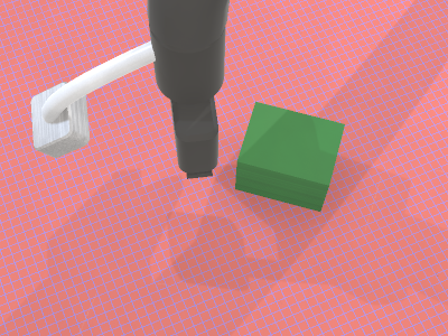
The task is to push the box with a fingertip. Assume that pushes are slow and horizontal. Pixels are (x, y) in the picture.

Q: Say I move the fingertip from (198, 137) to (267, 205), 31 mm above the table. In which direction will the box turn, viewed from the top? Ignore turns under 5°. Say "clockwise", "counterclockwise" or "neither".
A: counterclockwise
